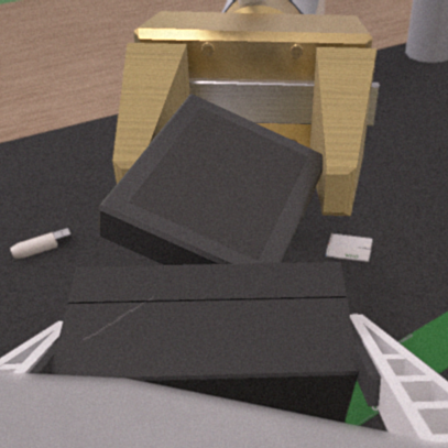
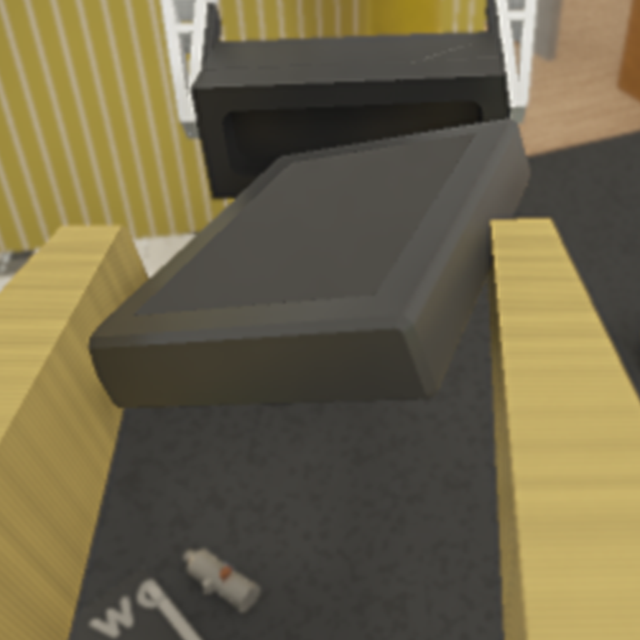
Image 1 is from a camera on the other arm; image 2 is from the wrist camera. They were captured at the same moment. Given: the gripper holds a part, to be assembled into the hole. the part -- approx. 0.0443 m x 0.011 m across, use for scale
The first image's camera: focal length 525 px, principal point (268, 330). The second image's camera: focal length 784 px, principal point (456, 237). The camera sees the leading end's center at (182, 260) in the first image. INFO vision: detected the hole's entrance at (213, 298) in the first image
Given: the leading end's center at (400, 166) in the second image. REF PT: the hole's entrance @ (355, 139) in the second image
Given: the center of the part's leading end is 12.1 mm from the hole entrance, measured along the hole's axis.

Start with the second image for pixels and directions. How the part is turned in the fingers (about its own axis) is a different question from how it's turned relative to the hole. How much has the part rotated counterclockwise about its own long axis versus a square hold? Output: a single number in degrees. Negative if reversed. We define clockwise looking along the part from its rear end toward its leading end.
16

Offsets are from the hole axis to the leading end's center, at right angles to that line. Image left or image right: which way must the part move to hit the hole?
Image left

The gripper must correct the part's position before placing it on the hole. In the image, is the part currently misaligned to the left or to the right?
To the right

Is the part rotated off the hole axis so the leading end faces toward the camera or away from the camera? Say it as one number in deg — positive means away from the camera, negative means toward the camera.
-2

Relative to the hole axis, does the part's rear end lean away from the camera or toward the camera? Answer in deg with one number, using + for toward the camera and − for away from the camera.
-2

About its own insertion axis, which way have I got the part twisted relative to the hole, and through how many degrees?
Counterclockwise, through 15 degrees.

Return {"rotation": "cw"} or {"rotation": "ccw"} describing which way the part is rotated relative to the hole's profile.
{"rotation": "ccw"}

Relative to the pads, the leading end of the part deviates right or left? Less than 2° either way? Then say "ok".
Right

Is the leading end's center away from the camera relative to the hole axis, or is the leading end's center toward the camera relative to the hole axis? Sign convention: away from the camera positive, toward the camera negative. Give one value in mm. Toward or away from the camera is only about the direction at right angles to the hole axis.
0
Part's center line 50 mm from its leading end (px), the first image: (251, 145)
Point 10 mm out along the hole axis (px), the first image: (214, 266)
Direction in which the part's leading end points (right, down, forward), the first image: [-0.31, 0.75, -0.58]
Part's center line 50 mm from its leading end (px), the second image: (259, 350)
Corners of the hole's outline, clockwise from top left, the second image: (220, 111), (482, 99), (482, 165), (231, 177)
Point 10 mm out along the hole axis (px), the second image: (354, 163)
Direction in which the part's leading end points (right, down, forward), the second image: [0.27, -0.50, 0.82]
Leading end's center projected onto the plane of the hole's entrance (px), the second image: (398, 137)
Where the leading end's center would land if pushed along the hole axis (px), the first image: (179, 299)

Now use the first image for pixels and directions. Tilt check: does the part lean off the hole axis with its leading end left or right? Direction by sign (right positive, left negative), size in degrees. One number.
-20

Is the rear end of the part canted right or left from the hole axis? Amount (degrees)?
Right, 20°
